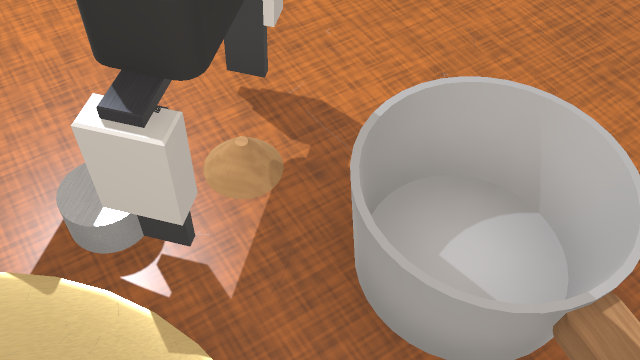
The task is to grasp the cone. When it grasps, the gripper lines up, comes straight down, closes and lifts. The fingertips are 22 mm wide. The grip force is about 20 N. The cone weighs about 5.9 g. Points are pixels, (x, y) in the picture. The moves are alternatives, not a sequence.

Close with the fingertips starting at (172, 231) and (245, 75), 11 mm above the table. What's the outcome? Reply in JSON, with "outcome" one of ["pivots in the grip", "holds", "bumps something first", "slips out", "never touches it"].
{"outcome": "slips out"}

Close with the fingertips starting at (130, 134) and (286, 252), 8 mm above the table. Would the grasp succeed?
No.
